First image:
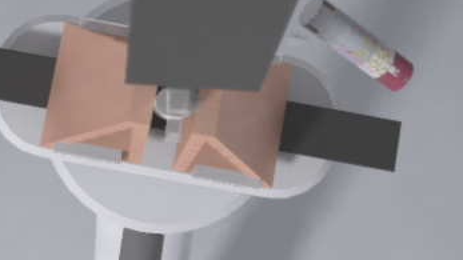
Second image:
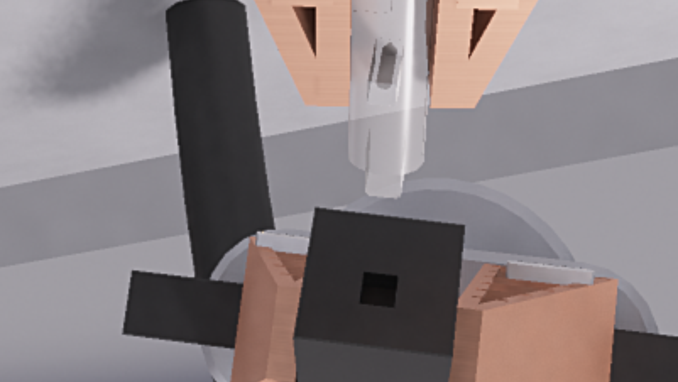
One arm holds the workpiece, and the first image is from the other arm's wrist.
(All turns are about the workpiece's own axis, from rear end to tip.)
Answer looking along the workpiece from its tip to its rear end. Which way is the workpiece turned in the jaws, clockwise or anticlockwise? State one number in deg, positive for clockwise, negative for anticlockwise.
-7.2
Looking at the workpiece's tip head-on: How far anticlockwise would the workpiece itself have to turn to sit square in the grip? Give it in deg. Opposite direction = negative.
-7.2
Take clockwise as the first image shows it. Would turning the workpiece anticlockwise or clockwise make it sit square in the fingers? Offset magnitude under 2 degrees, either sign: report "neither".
Clockwise
